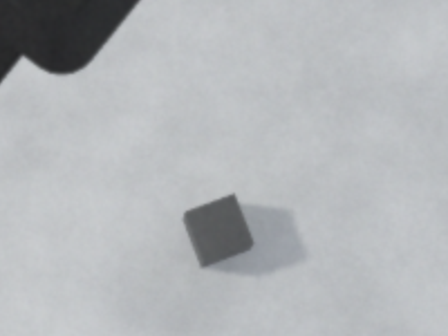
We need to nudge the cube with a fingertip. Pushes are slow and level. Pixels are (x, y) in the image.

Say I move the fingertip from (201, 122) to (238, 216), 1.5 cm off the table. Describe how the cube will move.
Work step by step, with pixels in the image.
In the image, it goes mostly down.
The center of mass is at (217, 231).
The push's line passes right of the center of mass.
Pushing down, right of the center of mass, turns it clockwise.
Answer: It slides, and turns clockwise by about 40° (seen from above).
